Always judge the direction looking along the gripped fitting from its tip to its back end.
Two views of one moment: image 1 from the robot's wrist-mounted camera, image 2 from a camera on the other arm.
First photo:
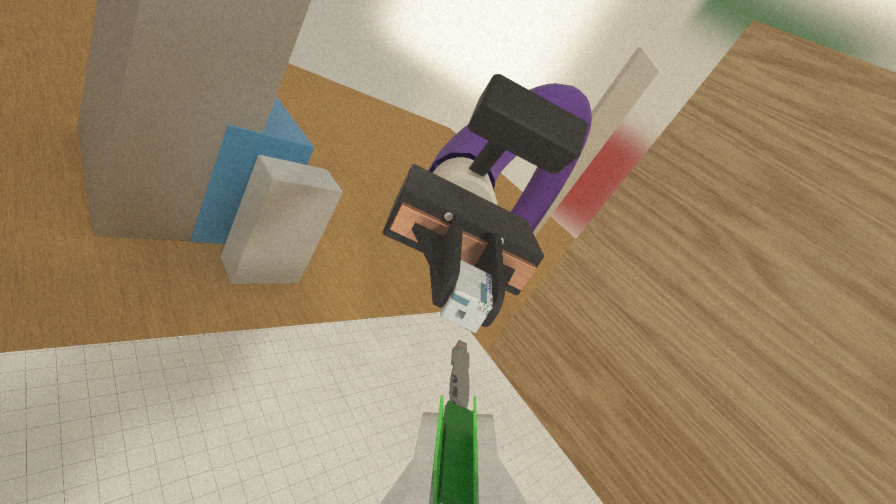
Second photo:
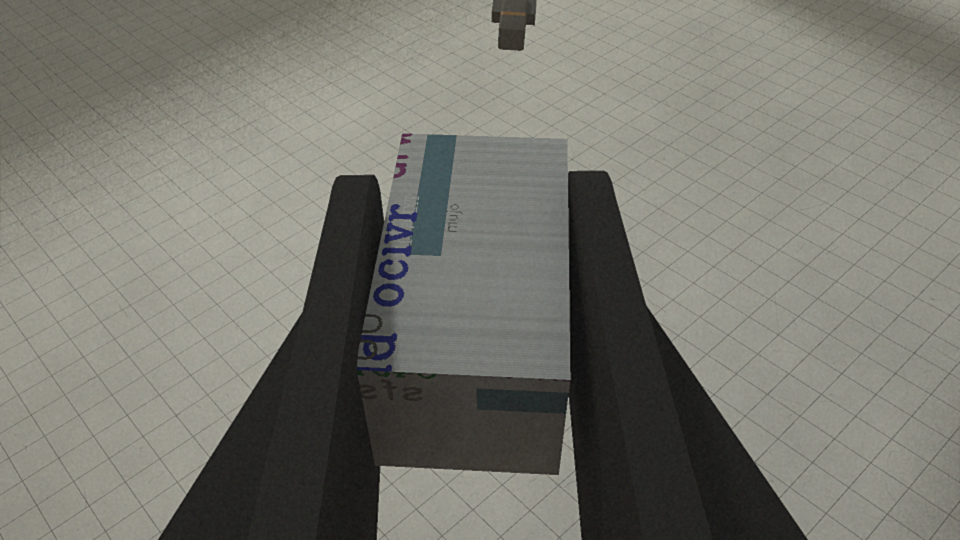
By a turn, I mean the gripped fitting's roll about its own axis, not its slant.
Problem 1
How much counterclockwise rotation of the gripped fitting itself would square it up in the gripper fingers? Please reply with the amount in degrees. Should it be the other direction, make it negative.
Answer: -25.7
